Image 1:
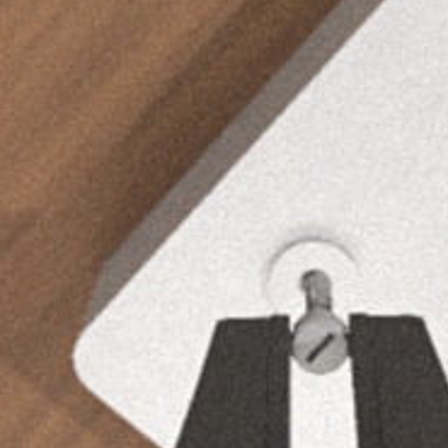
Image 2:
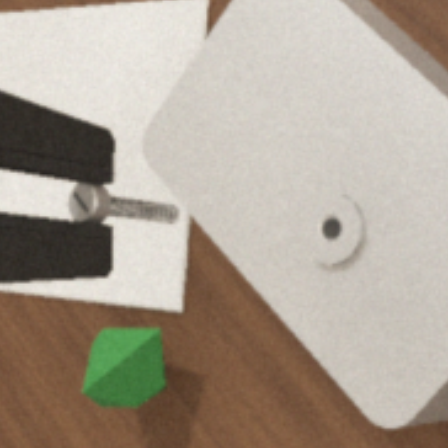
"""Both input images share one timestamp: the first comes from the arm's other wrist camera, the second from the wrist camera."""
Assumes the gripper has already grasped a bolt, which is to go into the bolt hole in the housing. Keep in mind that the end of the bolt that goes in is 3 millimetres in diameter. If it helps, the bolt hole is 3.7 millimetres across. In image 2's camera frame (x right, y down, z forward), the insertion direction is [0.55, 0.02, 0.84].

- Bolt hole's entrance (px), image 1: (314, 285)
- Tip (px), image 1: (318, 285)
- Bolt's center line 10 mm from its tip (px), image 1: (319, 318)
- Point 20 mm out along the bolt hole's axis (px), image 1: (316, 355)
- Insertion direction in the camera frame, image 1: [0.06, -0.19, 0.98]
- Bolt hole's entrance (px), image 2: (329, 228)
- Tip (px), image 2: (173, 214)
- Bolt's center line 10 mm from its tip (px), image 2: (124, 207)
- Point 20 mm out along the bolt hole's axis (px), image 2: (260, 217)
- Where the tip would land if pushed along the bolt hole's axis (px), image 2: (272, 228)
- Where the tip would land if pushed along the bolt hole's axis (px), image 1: (314, 201)

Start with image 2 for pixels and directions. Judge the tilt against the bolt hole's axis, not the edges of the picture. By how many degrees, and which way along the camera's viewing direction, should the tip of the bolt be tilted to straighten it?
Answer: 4.1° away from the camera

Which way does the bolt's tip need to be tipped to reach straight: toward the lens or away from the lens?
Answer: Away from the lens, by 4.1°.

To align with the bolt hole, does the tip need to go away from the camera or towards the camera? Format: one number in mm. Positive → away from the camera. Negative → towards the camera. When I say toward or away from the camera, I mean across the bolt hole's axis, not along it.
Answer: -11.2
